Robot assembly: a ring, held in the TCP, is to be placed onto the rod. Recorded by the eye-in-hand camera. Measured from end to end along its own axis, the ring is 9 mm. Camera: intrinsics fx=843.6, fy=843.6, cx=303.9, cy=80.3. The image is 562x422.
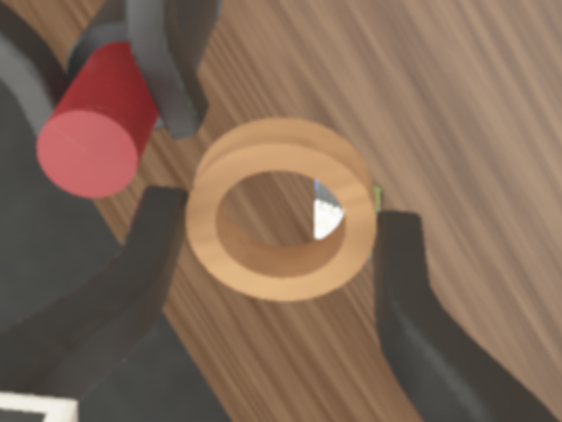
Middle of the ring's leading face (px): (284, 195)
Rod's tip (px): (87, 155)
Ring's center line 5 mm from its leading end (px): (282, 213)
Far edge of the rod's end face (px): (77, 194)
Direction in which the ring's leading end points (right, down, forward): [0.05, -0.44, 0.90]
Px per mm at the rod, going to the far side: 5.0
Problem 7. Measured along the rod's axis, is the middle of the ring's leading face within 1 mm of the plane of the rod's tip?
Yes
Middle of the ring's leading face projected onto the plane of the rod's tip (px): (284, 195)
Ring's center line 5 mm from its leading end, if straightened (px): (282, 213)
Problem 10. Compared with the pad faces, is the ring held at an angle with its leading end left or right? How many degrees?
0°
